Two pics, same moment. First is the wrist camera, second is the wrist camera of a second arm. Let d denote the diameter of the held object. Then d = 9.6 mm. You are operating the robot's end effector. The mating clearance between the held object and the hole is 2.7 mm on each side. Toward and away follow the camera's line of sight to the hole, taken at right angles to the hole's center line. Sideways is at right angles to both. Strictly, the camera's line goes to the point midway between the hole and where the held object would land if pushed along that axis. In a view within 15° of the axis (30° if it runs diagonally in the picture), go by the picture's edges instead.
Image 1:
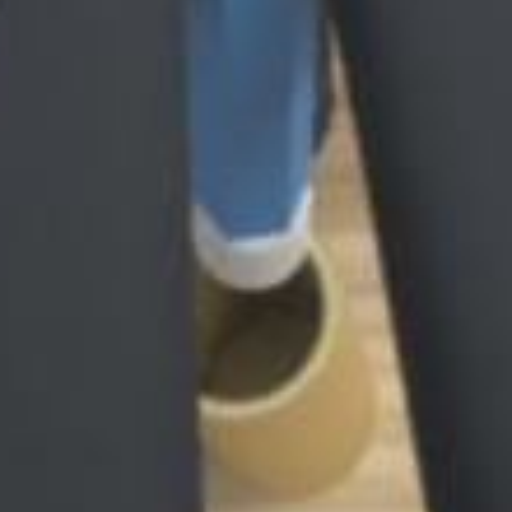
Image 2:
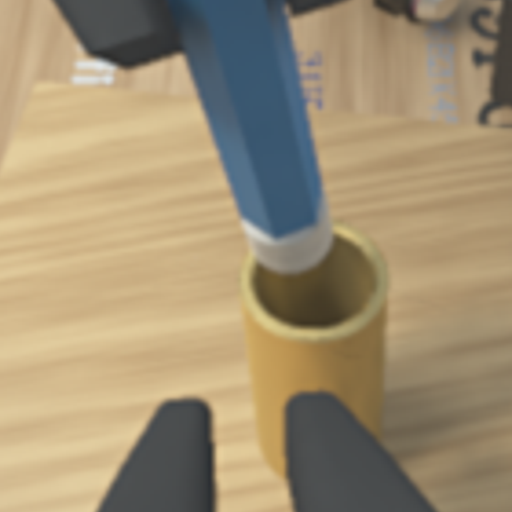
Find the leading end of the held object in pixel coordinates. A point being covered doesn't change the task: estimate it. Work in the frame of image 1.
(251, 236)
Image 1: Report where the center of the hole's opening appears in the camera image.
(236, 305)
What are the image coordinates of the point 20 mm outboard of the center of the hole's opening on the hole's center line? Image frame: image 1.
(204, 245)
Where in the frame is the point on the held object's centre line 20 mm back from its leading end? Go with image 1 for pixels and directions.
(251, 123)
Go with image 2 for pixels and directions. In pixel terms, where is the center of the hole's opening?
(313, 275)
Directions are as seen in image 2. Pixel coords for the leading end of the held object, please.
(291, 237)
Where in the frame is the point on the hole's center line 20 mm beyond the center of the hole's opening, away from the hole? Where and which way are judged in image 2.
(309, 172)
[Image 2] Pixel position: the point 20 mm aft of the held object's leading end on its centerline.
(267, 150)
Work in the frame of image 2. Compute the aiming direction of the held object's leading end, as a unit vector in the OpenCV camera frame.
[0.14, 0.48, 0.87]
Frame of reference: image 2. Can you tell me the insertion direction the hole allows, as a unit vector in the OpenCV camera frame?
[0.06, 0.63, 0.77]
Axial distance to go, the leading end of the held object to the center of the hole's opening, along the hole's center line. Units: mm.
12 mm
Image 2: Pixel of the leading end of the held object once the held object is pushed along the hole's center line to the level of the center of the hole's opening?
(295, 296)
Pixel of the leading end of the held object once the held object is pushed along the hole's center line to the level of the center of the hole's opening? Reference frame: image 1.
(268, 273)
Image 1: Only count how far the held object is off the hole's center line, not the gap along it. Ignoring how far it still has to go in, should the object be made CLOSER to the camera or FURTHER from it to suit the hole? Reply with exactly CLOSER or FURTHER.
CLOSER
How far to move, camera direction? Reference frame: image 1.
1 mm toward the camera.
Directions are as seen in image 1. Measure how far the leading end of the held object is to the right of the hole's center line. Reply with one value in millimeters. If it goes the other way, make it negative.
4
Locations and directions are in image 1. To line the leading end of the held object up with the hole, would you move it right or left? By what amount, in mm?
4 mm left
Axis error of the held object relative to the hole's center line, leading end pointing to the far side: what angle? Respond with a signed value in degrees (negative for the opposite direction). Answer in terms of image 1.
-5
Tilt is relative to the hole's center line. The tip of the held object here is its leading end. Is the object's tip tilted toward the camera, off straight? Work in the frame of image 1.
Yes.
